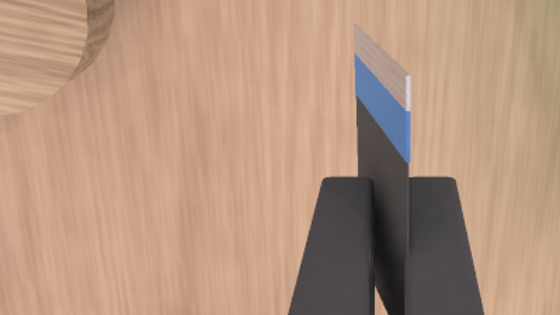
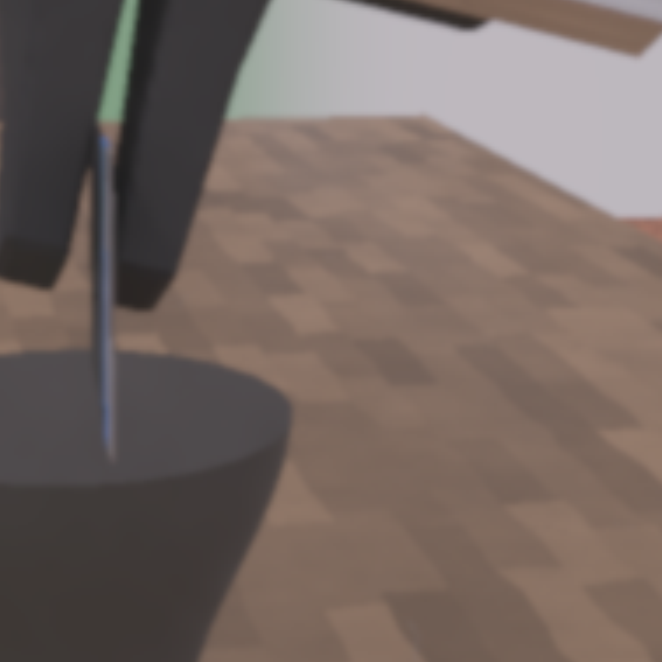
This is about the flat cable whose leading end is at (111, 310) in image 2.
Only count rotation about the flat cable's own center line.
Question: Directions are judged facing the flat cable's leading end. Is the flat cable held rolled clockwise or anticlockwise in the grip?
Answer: anticlockwise
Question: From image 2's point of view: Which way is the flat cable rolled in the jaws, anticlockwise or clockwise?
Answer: anticlockwise
